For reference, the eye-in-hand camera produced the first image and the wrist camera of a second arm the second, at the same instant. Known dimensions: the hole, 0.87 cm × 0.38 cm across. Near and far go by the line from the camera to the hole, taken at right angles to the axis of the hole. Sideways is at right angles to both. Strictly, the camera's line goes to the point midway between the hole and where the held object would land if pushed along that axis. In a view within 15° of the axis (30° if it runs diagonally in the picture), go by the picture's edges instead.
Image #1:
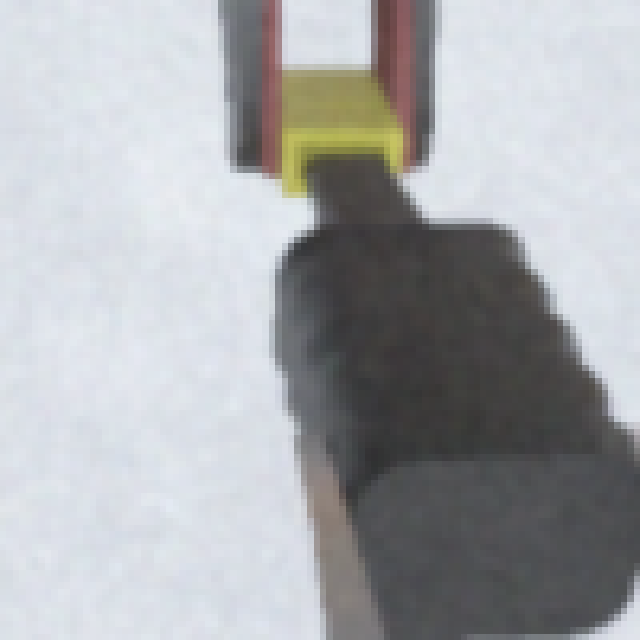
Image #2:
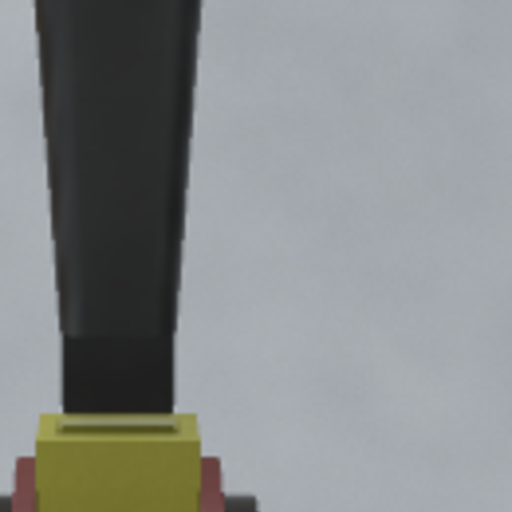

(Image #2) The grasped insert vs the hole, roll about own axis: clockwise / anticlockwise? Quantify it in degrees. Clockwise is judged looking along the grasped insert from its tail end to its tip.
0.0°
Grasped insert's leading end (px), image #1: (344, 169)
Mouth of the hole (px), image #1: (343, 165)
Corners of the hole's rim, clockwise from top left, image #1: (302, 148), (384, 147), (382, 181), (301, 182)
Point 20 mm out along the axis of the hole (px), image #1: (371, 235)
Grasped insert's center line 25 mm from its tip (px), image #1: (382, 261)
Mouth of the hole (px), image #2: (118, 427)
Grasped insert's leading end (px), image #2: (118, 409)
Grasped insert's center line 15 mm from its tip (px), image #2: (118, 212)
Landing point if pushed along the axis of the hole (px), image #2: (118, 427)
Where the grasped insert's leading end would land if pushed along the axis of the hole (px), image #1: (343, 165)
